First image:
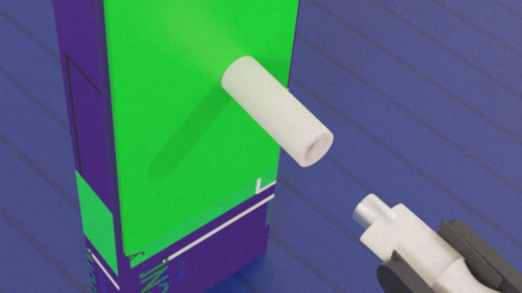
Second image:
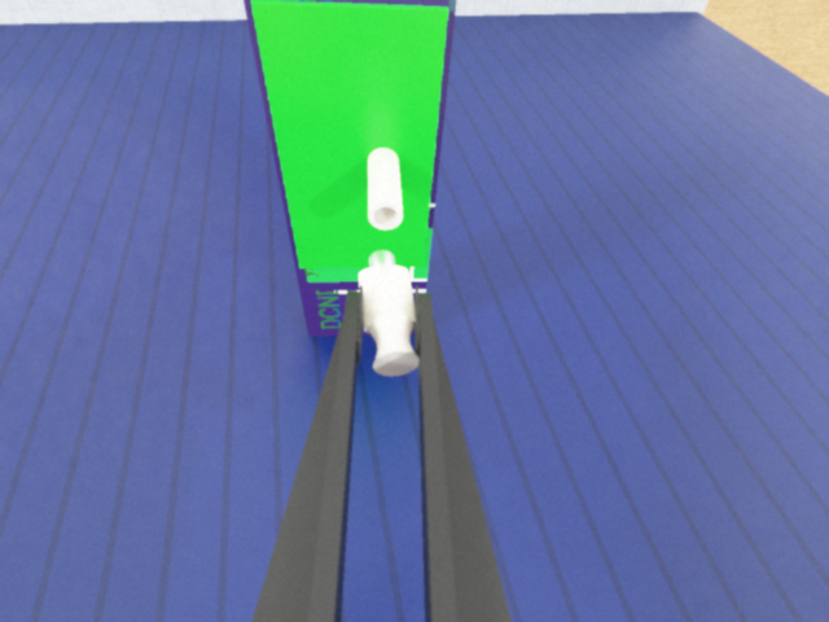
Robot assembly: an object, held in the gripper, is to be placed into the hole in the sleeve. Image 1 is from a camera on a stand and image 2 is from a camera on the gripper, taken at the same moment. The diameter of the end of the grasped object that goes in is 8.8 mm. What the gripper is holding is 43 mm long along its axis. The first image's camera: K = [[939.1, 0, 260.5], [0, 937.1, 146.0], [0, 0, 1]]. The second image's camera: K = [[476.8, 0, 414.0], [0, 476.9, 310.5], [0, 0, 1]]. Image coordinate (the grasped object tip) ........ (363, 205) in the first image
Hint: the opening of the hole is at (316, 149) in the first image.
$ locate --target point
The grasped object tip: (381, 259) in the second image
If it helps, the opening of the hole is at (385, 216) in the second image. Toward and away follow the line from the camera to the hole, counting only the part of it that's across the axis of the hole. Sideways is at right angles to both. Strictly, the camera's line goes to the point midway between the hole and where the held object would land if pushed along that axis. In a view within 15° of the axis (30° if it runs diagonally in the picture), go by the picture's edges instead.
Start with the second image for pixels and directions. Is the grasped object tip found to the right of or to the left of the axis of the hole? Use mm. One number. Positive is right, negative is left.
-2.1
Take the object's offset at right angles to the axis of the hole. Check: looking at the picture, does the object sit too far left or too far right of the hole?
Too far left
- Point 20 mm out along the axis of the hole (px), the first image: (363, 195)
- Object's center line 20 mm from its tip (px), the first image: (417, 253)
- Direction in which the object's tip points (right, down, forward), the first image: [-0.68, -0.61, 0.40]
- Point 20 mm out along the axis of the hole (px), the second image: (387, 253)
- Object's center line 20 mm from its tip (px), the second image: (387, 303)
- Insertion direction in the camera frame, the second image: [-0.07, -0.77, 0.64]
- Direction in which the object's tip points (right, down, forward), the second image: [-0.14, -0.78, 0.61]
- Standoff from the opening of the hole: 22.4 mm
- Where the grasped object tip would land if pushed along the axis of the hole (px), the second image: (380, 217)
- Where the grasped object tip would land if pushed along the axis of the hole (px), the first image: (310, 153)
